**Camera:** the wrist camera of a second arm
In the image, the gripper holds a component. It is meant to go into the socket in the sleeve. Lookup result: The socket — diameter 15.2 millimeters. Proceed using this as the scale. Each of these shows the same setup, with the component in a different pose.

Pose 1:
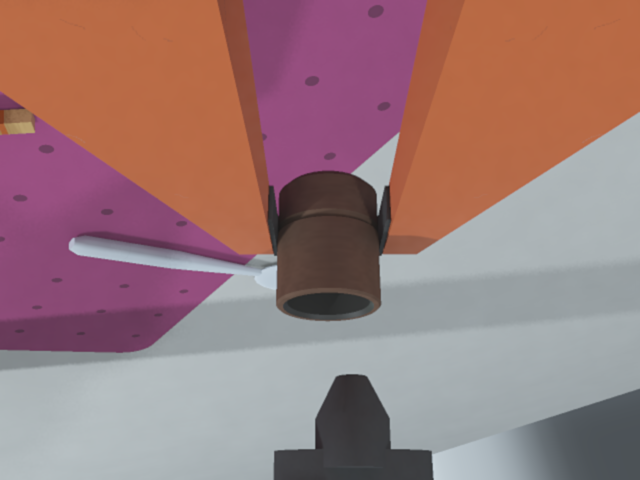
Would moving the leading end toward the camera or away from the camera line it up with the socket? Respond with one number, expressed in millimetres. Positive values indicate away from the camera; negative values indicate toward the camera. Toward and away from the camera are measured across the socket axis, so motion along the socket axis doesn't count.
-5

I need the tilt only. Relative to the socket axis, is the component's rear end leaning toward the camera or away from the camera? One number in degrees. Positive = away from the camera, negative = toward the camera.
0.0

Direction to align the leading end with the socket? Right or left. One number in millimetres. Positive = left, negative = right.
4
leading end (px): (351, 377)
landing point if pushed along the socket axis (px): (350, 315)
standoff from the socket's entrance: 12 mm

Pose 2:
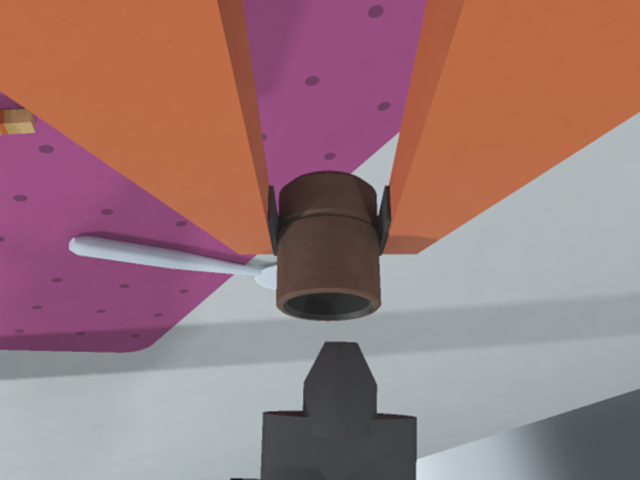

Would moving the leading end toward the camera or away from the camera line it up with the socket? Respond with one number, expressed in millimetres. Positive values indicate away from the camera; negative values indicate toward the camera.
-2

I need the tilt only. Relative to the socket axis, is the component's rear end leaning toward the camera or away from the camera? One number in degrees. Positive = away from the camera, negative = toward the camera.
16.3

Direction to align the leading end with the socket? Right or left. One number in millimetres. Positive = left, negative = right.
2
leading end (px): (341, 342)
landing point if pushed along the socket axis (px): (340, 309)
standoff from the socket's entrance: 6 mm

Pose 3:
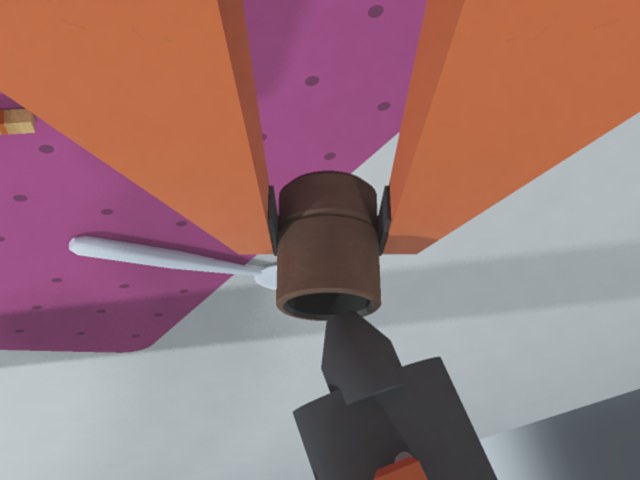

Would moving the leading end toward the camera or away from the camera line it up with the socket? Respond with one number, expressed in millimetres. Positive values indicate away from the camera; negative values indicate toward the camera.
0

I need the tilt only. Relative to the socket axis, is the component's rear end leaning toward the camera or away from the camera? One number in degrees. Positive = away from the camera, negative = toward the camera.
-3.5

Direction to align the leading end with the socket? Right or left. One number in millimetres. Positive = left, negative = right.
2
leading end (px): (341, 318)
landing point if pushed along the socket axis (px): (341, 306)
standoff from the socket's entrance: 2 mm

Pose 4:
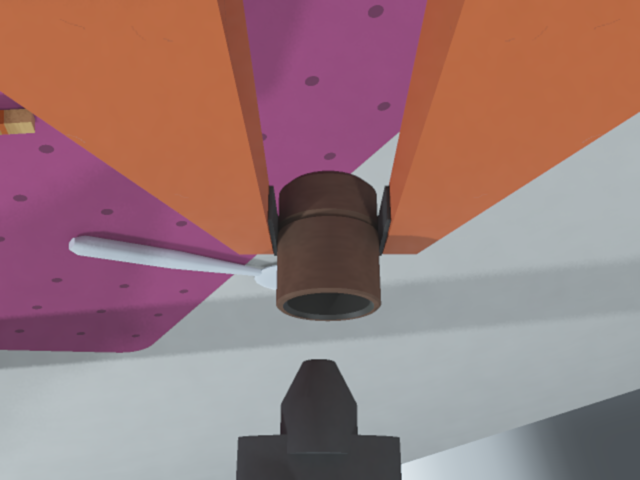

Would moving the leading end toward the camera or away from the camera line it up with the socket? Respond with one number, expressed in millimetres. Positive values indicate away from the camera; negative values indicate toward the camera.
-1

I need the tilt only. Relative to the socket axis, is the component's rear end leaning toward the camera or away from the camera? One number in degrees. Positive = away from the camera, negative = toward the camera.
-0.5

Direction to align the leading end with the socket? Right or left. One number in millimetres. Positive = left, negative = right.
-2
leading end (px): (318, 362)
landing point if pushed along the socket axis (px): (318, 309)
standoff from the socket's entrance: 10 mm

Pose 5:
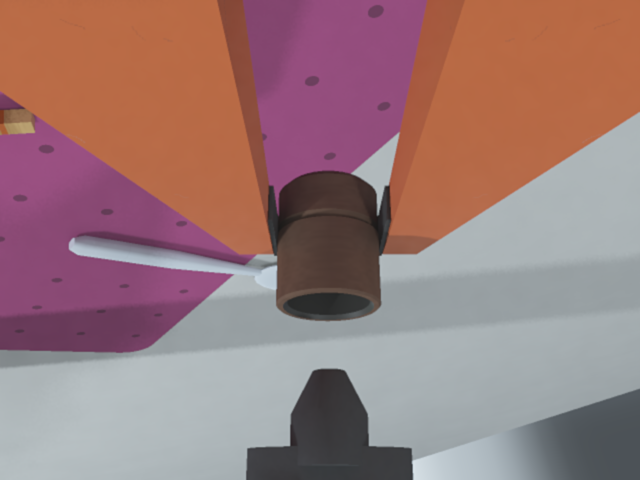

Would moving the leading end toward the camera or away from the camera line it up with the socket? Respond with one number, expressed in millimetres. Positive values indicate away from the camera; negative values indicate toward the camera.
0

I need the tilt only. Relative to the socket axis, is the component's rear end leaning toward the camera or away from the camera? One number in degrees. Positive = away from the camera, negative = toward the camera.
0.0

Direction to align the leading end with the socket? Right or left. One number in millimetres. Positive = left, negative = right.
0
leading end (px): (329, 371)
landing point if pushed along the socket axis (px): (328, 307)
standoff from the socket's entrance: 12 mm
